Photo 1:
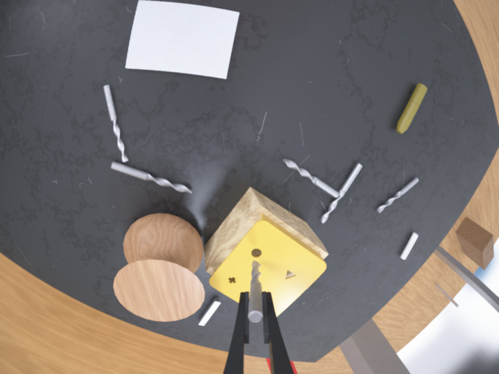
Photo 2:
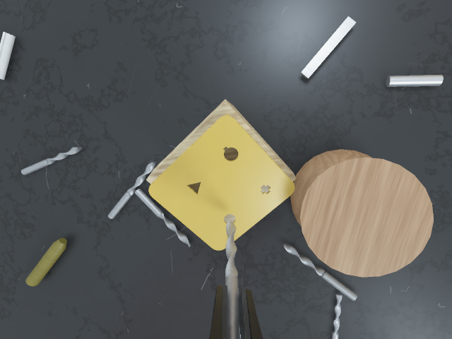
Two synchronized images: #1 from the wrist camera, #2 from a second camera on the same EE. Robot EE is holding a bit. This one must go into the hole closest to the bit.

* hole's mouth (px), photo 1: (256, 253)
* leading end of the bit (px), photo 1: (256, 263)
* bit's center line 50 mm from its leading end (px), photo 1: (255, 290)
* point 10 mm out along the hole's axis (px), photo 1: (256, 259)
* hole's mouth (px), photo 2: (229, 219)
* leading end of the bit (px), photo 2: (231, 223)
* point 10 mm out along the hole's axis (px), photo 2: (230, 226)
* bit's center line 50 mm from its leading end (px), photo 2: (231, 288)
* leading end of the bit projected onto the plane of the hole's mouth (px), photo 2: (230, 215)
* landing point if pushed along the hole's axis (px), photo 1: (256, 256)
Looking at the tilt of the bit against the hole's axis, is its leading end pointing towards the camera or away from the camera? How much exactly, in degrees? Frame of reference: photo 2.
towards, 10°
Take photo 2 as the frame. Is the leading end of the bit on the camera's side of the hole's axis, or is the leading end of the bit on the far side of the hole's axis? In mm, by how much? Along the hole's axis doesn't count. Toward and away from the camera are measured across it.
camera's side, 3 mm
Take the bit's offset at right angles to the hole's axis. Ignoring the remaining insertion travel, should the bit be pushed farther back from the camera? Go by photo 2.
Yes.
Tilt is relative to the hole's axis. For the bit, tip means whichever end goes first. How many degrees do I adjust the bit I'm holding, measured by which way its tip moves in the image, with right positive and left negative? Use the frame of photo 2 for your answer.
-3°
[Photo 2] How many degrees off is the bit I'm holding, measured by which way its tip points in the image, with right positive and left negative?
3°
